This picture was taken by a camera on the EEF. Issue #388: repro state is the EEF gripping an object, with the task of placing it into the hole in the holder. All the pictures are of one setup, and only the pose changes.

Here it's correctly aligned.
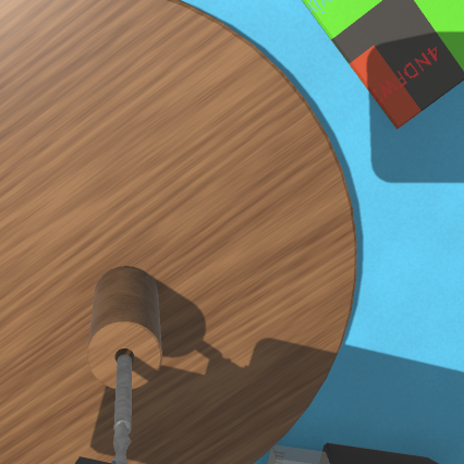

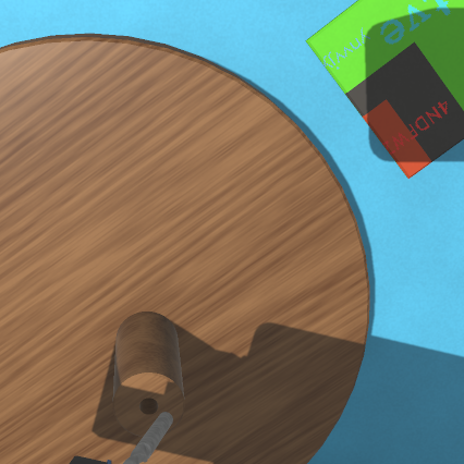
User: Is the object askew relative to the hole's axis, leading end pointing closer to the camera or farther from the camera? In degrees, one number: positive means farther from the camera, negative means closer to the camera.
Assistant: 19

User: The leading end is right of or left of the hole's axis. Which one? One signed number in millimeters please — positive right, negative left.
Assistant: 3.5

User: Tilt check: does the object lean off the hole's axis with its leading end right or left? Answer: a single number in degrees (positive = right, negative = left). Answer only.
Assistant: 10
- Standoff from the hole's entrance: 7.8 mm

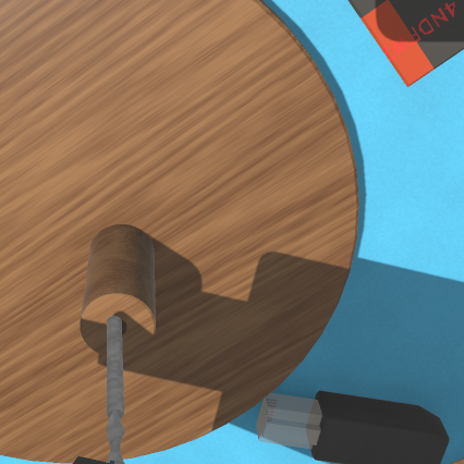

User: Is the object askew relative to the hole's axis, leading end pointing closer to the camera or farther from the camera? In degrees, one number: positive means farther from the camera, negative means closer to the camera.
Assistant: -6

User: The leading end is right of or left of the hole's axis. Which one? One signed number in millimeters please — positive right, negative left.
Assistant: -0.8

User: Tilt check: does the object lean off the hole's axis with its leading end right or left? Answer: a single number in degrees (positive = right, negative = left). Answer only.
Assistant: -3
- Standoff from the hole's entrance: 2.7 mm

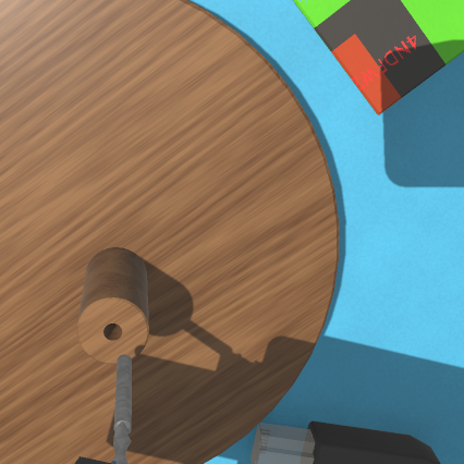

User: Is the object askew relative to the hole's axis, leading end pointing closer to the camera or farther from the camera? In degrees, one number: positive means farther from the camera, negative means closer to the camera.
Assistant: 0

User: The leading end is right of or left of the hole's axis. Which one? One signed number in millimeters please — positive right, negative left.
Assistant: 2.7

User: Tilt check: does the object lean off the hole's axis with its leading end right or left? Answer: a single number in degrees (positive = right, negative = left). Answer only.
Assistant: 0
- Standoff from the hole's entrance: 9.3 mm

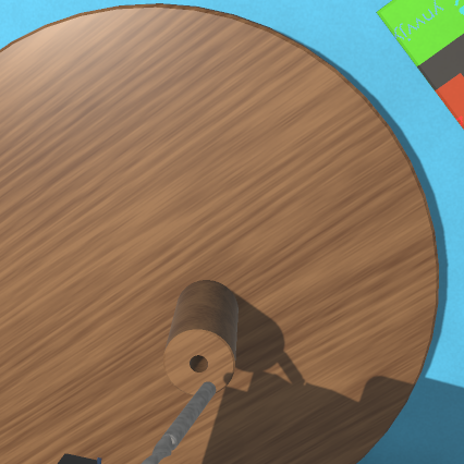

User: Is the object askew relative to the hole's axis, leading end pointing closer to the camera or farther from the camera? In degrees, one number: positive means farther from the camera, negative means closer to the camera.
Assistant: 2

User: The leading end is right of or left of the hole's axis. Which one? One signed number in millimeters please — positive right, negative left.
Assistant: 2.9

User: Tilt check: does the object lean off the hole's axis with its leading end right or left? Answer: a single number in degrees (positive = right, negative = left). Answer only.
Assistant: 13
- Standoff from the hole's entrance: 11.0 mm

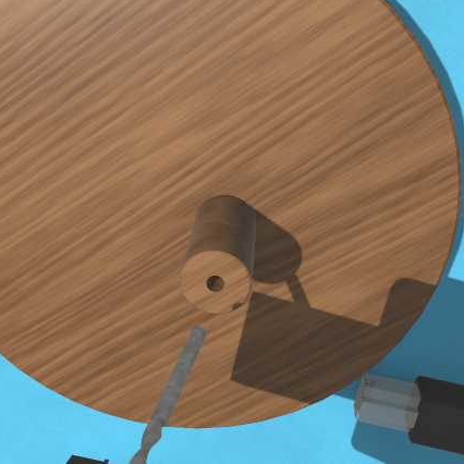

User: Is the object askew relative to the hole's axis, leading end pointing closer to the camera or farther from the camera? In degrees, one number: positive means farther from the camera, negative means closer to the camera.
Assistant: -9

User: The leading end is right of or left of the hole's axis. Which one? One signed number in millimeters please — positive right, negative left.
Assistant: -1.6

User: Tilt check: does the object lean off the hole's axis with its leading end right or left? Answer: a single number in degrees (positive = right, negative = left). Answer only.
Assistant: 10
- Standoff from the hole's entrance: 19.1 mm

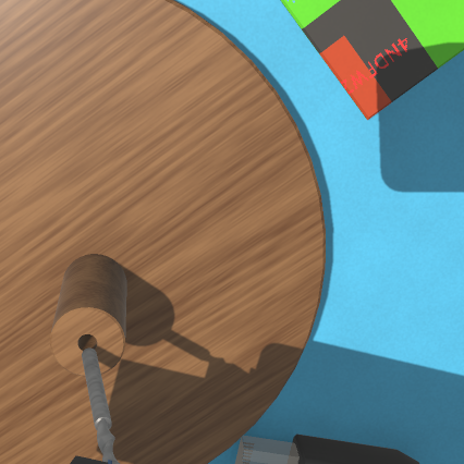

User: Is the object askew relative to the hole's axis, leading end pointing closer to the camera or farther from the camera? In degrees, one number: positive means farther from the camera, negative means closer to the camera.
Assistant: -1

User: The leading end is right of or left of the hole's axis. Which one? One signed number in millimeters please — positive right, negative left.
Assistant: 0.6

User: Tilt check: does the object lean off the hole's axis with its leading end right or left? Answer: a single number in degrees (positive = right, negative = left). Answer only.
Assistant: -9
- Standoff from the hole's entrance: 2.6 mm

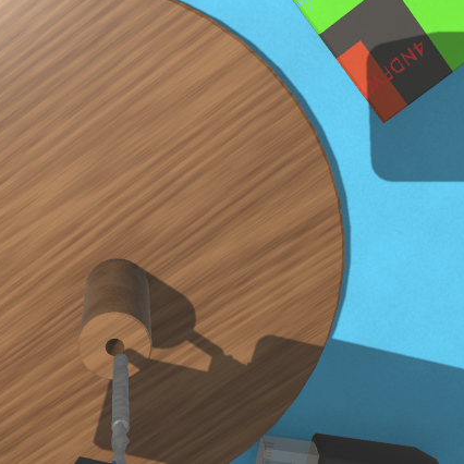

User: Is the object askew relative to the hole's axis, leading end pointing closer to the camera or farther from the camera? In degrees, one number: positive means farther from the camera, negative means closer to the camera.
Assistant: 0

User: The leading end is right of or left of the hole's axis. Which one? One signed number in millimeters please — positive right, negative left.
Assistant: 1.3

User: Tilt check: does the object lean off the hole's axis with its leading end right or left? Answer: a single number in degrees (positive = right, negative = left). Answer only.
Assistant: -1
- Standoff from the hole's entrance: 4.6 mm
